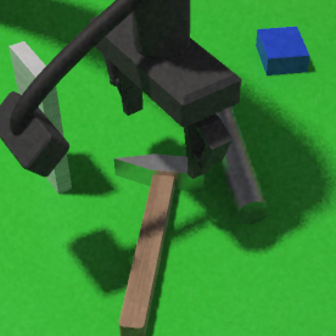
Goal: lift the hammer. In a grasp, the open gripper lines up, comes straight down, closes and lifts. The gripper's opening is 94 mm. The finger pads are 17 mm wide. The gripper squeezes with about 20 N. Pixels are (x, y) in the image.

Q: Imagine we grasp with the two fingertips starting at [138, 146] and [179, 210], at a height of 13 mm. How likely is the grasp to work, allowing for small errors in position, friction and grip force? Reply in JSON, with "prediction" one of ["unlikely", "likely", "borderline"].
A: {"prediction": "borderline"}
